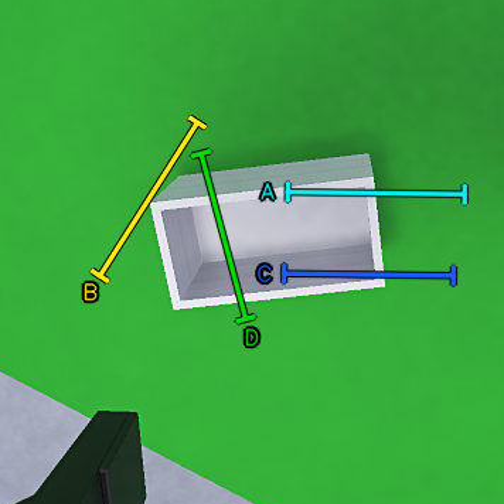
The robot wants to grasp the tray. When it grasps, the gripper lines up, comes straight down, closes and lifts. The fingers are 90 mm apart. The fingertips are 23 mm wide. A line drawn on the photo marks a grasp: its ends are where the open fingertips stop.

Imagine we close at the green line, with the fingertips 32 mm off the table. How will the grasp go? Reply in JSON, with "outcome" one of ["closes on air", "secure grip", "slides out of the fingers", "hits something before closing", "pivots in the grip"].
{"outcome": "secure grip"}
